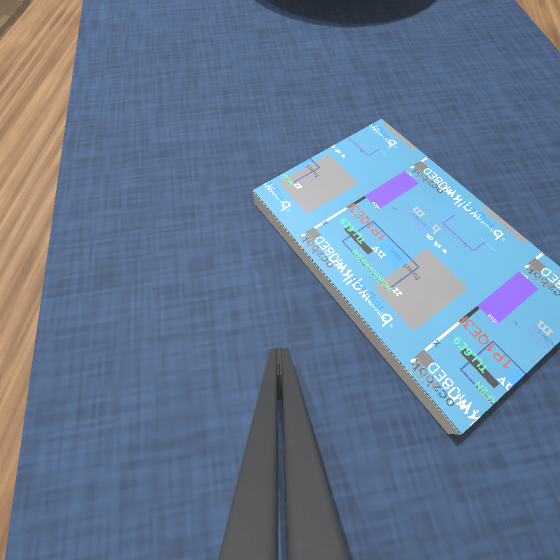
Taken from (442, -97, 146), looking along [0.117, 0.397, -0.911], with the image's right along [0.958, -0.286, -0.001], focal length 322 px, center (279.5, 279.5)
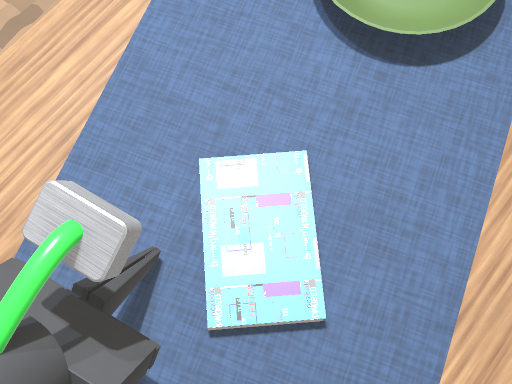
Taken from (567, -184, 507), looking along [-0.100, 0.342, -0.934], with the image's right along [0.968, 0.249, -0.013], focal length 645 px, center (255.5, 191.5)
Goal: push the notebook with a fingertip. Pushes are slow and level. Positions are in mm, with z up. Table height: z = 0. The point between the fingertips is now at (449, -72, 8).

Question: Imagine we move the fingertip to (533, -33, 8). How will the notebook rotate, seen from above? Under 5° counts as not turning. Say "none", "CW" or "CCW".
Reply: none

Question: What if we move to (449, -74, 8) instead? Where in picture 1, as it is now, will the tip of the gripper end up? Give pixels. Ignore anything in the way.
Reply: (281, 364)

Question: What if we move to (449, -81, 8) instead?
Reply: (285, 379)
